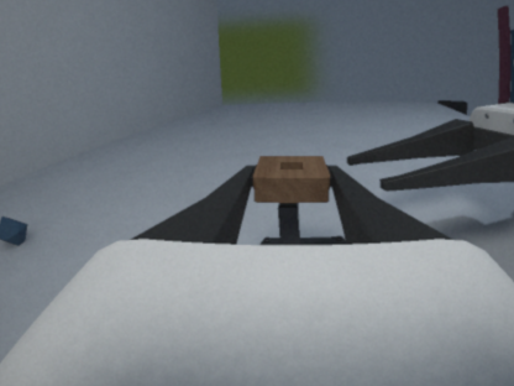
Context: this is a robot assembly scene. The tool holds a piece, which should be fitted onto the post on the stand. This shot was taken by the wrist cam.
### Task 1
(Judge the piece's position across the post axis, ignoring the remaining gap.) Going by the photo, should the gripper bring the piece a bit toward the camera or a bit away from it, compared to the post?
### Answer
A bit away from the camera, 3.9 mm.
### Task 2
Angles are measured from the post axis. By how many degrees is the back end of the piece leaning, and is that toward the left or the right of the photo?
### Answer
3°, toward the right.
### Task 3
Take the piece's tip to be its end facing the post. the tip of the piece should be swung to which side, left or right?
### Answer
right
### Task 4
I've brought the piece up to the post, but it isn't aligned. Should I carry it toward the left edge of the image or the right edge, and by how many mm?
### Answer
The left edge, 2.2 mm
